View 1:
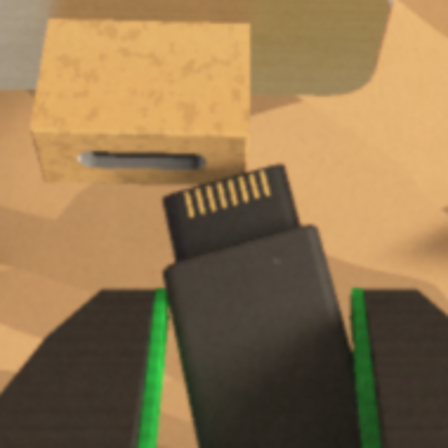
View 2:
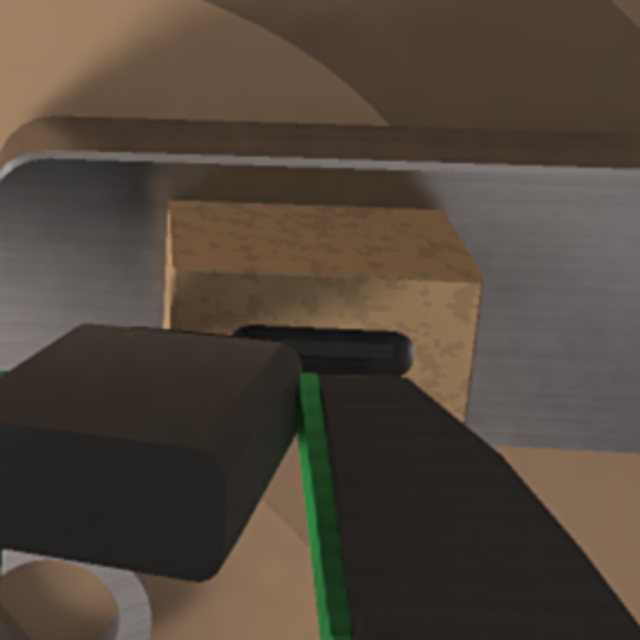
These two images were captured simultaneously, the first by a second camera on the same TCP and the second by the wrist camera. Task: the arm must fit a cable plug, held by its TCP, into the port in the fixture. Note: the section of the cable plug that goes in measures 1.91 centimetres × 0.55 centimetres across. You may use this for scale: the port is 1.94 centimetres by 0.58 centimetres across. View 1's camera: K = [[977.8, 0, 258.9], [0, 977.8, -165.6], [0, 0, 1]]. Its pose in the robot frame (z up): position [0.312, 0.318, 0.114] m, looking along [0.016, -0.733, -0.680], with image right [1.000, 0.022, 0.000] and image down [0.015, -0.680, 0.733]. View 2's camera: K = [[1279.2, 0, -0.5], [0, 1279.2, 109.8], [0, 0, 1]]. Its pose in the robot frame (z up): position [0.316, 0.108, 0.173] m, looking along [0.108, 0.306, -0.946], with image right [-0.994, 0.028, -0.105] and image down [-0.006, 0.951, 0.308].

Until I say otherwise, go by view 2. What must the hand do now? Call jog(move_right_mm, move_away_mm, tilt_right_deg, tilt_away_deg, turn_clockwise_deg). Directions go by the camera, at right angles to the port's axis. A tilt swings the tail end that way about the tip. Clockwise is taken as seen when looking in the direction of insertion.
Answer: jog(12.0, 2.9, 12, 18, 3)
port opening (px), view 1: (142, 160)
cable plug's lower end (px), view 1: (223, 181)
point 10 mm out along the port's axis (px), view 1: (136, 226)
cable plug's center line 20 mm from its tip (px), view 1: (258, 324)
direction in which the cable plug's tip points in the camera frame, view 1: [-0.26, -0.86, 0.45]
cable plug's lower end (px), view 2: (203, 358)
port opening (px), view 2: (320, 352)
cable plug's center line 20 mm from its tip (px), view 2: (154, 408)
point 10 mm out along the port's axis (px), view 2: (333, 401)
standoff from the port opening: 2.9 mm
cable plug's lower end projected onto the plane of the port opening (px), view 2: (202, 344)
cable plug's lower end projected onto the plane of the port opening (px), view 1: (224, 162)
